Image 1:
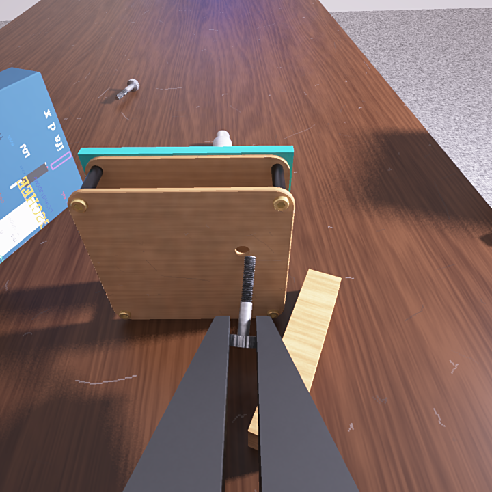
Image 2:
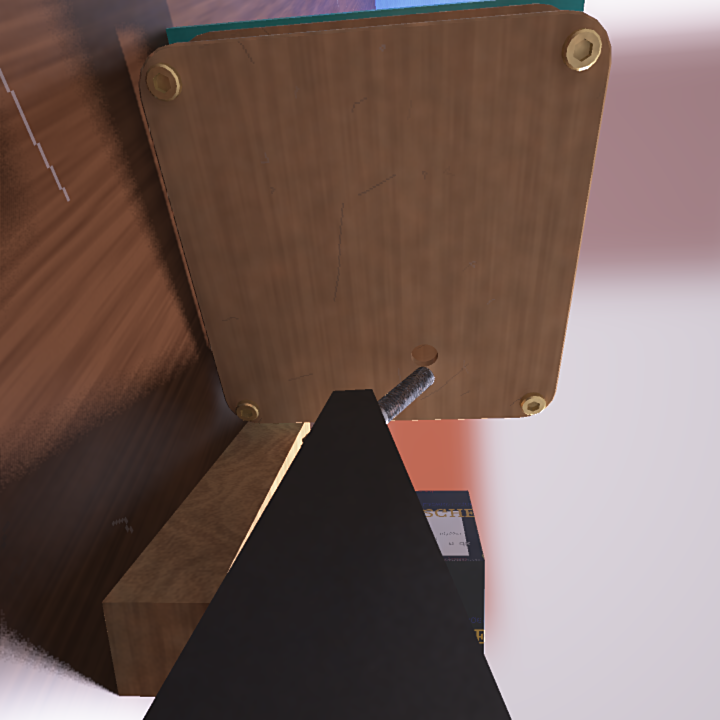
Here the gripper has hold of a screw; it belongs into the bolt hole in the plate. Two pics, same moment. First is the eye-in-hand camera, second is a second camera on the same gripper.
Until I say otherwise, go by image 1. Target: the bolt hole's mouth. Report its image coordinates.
[242, 251]
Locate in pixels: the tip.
[250, 256]
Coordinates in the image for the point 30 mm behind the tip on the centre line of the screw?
[243, 331]
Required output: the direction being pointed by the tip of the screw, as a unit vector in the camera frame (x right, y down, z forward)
[0.09, -0.97, 0.20]
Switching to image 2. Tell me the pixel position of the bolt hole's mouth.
[424, 355]
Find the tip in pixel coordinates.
[425, 375]
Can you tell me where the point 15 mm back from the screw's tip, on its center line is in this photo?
[388, 407]
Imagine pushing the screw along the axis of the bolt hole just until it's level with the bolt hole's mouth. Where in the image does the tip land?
[424, 367]
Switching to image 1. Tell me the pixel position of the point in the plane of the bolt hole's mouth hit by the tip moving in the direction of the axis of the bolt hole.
[250, 250]
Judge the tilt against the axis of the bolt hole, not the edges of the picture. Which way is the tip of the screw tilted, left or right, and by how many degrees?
Right, 5 degrees
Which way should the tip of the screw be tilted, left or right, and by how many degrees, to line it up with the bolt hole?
Left, 5 degrees
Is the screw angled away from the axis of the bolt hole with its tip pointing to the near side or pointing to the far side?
Near side
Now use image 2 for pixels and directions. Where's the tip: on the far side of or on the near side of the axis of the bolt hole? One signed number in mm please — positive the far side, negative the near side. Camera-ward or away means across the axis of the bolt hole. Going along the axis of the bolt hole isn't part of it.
3.3
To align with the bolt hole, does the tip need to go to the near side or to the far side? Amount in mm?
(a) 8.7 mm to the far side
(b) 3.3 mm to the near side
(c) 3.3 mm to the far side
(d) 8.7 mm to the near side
b
